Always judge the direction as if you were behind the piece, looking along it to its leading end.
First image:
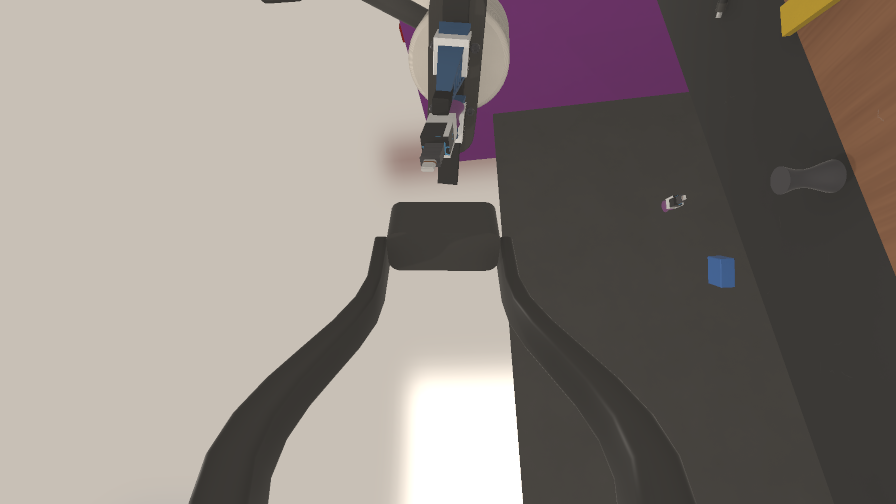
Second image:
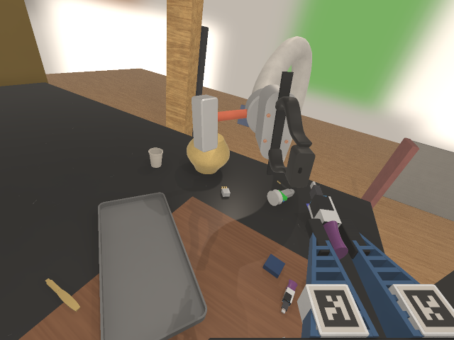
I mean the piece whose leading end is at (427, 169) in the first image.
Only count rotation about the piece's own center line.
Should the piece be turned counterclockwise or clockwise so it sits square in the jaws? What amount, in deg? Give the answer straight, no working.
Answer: Counterclockwise, 6.6°
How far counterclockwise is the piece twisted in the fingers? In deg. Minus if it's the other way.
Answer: -6.6
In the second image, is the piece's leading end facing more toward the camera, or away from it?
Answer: Away
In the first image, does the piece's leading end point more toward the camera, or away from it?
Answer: Toward
